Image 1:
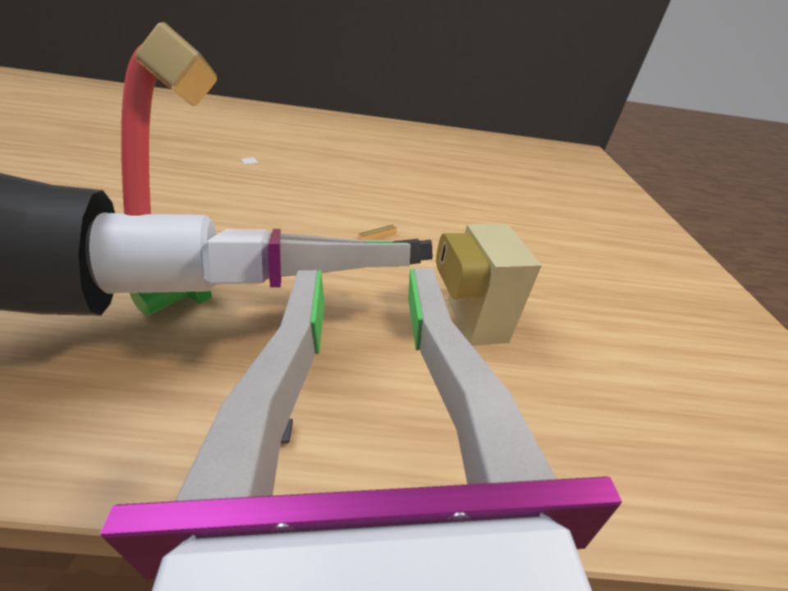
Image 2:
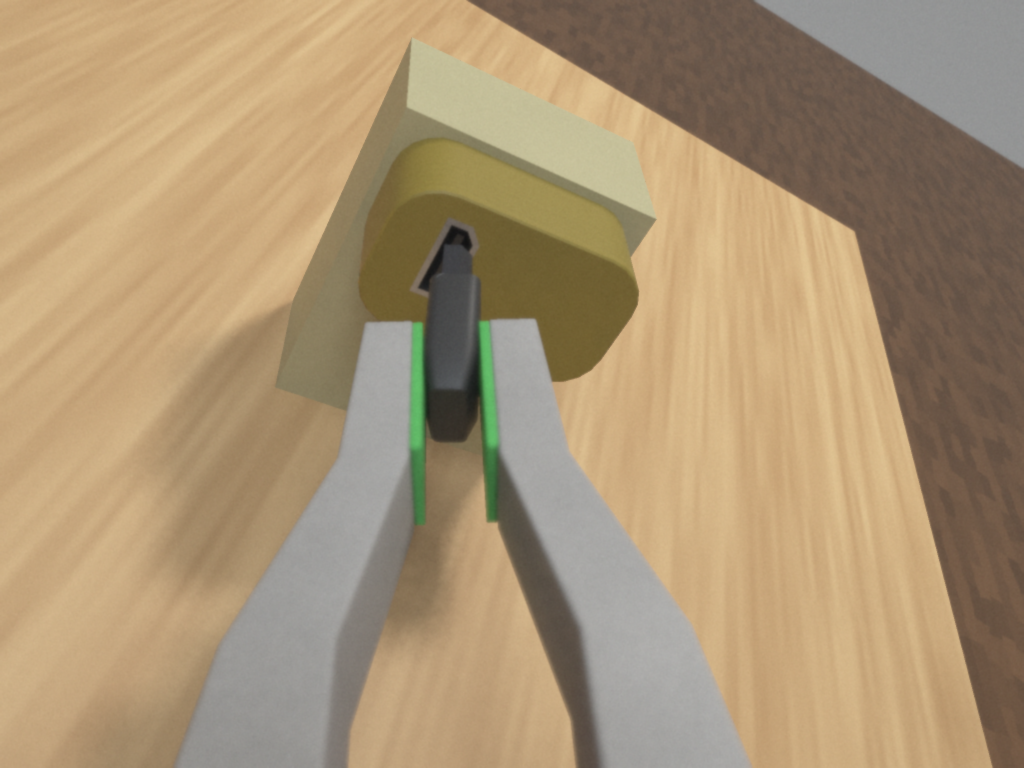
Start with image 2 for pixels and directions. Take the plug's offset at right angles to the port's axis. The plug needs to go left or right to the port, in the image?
Left
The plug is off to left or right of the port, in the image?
Right
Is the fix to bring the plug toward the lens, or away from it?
Away from the lens, 3.3 mm.
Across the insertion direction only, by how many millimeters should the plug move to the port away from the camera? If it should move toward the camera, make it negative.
+3.3 mm
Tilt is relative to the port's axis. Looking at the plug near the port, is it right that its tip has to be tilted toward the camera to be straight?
No
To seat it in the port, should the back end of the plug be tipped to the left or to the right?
right
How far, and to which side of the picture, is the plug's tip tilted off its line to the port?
3° to the right
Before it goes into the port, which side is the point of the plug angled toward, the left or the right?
It's angled toward the right.
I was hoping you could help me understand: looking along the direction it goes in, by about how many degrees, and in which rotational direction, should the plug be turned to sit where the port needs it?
26° clockwise
